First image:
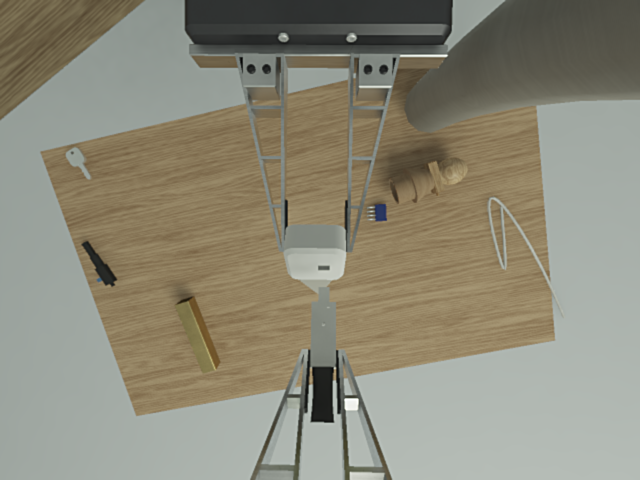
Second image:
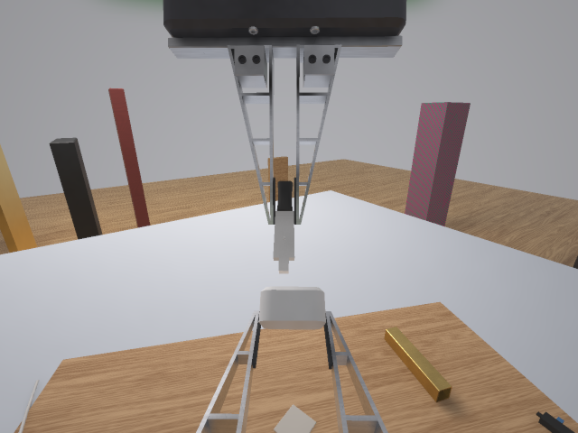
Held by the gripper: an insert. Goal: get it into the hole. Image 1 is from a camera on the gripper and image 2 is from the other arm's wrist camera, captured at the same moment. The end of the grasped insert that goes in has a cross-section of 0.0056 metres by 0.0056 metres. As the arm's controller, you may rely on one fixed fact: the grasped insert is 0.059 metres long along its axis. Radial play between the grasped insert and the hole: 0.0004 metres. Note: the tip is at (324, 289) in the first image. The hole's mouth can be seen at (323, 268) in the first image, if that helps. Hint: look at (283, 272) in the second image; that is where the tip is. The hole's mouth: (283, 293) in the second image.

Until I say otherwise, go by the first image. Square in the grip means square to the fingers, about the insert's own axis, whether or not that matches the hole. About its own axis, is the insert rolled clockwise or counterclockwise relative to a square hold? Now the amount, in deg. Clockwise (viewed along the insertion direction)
Unclear from this view: somewhere between 38.0° clockwise and 5.0° counterclockwise. I'd look again from closer, or from another side.

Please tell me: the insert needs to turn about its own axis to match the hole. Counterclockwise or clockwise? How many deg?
Hard to tell from this view: somewhere between 8.0° clockwise and 35.0° counterclockwise. A closer look or another angle would help.
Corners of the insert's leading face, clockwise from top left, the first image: (318, 286), (329, 287), (329, 291), (318, 290)
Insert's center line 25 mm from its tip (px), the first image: (323, 338)
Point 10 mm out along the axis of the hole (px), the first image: (323, 285)
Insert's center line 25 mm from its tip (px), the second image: (284, 231)
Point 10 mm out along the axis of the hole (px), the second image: (284, 275)
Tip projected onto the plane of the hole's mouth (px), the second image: (283, 293)
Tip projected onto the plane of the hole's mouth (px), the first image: (324, 268)
